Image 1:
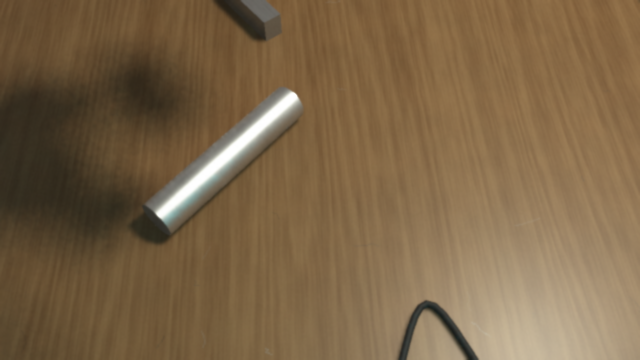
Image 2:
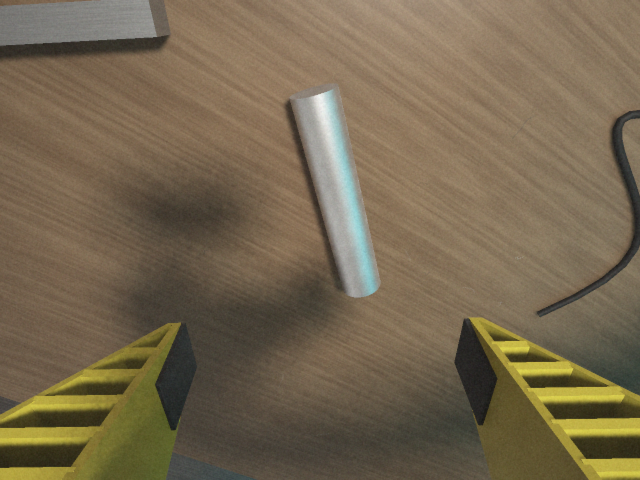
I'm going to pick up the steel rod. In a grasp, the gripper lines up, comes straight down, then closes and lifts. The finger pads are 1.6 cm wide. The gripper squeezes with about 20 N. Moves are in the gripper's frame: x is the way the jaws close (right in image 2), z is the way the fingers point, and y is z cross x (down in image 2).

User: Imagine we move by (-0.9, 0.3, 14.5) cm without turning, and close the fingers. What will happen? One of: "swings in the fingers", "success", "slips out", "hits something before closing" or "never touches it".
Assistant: slips out
